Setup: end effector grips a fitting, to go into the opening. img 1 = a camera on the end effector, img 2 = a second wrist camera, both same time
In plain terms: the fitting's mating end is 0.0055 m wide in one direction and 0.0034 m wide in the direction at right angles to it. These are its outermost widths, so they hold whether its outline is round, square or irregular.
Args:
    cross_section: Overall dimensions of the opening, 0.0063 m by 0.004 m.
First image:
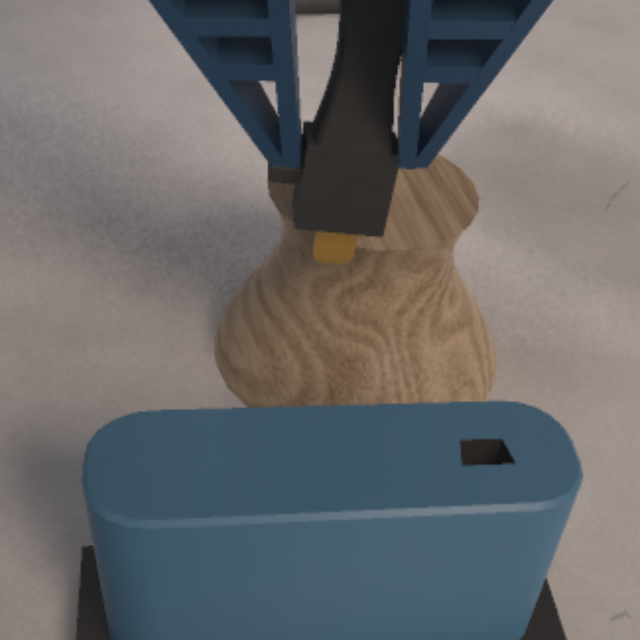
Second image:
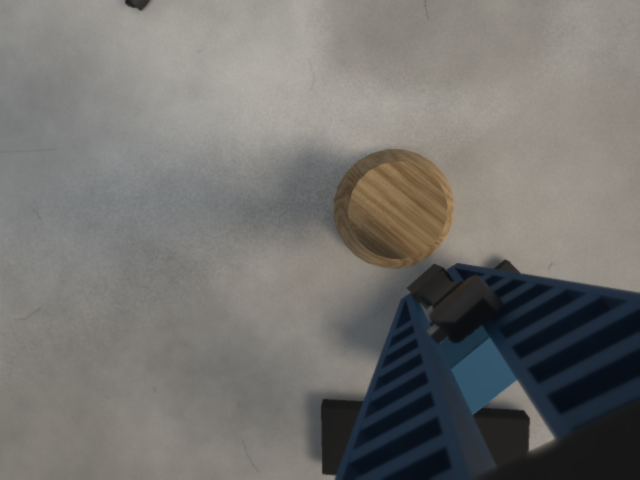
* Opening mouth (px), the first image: [485, 451]
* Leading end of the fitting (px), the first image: [330, 258]
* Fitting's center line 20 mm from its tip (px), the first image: [356, 117]
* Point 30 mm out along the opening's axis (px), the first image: [546, 217]
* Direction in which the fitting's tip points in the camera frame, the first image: [-0.19, 0.67, 0.72]
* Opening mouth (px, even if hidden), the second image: [533, 335]
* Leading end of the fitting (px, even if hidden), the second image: [422, 280]
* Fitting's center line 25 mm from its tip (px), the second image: [441, 293]
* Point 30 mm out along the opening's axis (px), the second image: [586, 380]
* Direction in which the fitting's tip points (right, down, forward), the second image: [0.07, -0.03, 1.00]
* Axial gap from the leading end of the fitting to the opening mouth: 0.03 cm
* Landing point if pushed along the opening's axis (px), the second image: [422, 279]
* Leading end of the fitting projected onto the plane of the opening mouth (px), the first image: [329, 260]
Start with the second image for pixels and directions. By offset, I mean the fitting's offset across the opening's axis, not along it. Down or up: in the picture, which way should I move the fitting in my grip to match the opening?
down
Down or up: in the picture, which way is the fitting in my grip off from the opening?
up
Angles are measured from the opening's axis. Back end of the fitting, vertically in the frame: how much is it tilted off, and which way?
4°, up
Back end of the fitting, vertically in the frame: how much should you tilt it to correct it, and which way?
4°, down
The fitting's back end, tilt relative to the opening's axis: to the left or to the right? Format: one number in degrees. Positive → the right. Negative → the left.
4
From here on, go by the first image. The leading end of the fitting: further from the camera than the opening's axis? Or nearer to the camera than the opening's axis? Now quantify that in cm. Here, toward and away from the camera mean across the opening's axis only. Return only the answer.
3.25 cm further
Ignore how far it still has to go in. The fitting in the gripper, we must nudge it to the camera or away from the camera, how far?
To the camera, 32.5 mm.
